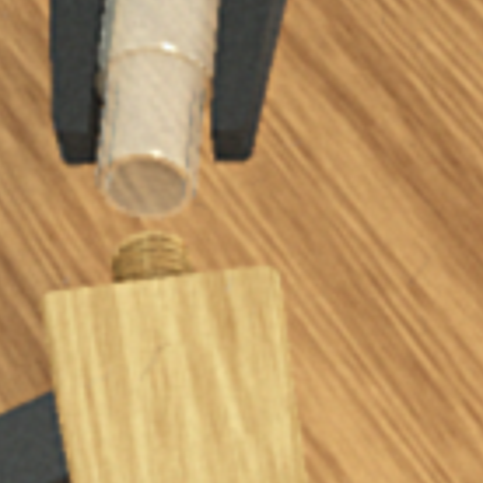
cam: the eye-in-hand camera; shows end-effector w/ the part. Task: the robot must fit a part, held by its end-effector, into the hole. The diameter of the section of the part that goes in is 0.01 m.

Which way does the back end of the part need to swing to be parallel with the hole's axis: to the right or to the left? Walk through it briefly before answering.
Tip at [149, 258]
30 mm back along its center line: [181, 450]
If it were straight, that would be at [130, 464]
The difference has a component of 49.3 px to the right
At about 8.82 px/mm, that's 49.3 / 8.82 = 5.6 mm
Its back end leans asin(5.6 / 30) = 11° that way, so its tip points to the left
=> Left
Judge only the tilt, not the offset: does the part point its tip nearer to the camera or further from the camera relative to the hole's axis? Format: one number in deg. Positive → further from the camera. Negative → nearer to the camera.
6
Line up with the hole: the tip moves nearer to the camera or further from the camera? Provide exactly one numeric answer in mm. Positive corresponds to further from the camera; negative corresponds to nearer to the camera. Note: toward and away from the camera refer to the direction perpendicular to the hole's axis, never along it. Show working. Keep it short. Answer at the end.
Tip at [149, 258], hole at [146, 187]
Gap along the axis ≈ 19.7 mm
Pushed straight in, it lands at [161, 136]
Its miss has a component of 51.7 px nearer to the camera
Scale that way ≈ 5.39 px/mm
Offset = 51.7 / 5.39 = 9.6 mm
=> 9.6
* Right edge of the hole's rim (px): [185, 191]
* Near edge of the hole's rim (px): [148, 159]
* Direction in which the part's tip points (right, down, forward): [-0.15, -0.84, 0.53]
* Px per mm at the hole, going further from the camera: 5.2
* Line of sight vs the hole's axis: 48°
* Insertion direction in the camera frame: [0.05, -0.88, 0.47]
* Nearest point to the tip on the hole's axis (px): [134, 306]
